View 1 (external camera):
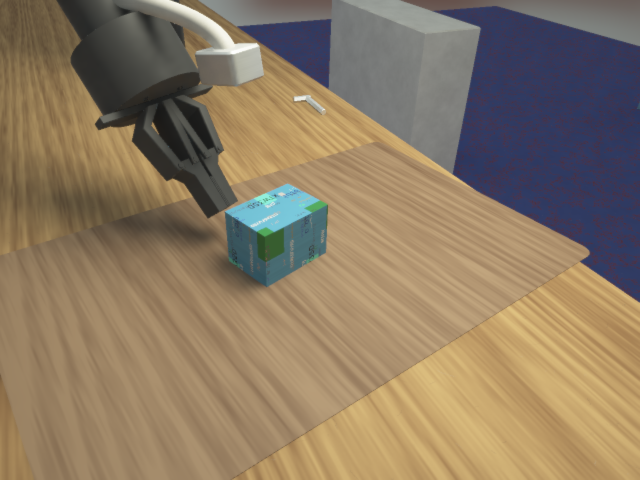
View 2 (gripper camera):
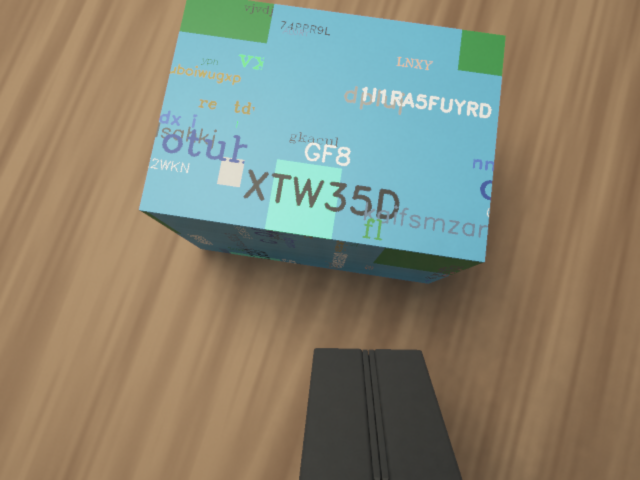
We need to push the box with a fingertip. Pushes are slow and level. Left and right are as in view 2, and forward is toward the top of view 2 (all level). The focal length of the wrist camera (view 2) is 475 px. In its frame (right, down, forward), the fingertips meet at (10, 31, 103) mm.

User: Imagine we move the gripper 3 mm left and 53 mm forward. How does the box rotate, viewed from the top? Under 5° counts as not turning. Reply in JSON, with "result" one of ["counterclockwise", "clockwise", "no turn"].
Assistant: {"result": "counterclockwise"}

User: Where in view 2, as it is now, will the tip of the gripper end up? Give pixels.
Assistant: (347, 152)

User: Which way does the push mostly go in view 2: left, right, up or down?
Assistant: up

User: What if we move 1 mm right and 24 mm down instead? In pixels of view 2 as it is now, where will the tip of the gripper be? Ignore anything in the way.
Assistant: (361, 373)

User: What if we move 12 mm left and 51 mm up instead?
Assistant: (298, 442)
